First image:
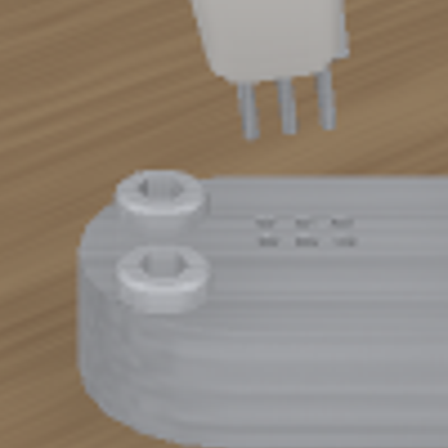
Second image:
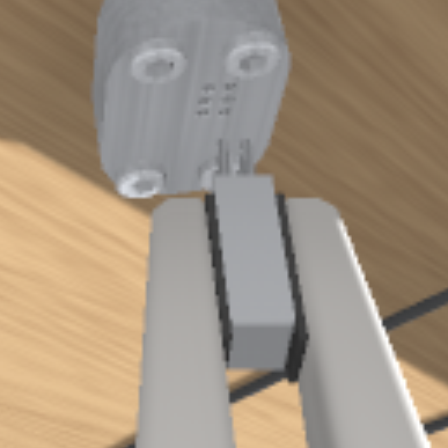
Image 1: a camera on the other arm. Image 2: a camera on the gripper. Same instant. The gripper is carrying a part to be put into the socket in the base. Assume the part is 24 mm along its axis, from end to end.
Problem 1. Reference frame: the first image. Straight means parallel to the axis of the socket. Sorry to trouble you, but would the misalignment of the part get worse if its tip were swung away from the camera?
Yes
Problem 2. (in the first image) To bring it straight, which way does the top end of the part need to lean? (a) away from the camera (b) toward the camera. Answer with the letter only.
a
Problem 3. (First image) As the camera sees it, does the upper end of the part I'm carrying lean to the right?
No
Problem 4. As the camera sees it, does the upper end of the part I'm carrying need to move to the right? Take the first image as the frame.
Yes
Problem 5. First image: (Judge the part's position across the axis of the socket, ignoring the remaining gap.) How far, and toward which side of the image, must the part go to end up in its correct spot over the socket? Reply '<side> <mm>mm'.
right 1mm
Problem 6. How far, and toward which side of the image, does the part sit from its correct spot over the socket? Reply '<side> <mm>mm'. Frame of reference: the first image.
left 1mm
